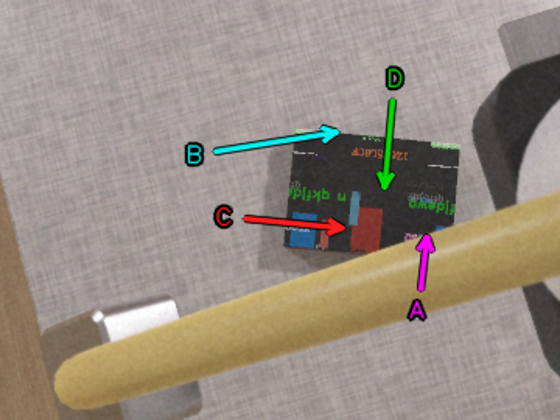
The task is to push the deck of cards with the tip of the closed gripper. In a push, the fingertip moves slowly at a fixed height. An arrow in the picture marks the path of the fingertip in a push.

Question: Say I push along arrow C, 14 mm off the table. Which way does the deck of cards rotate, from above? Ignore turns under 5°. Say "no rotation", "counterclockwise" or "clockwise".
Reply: counterclockwise
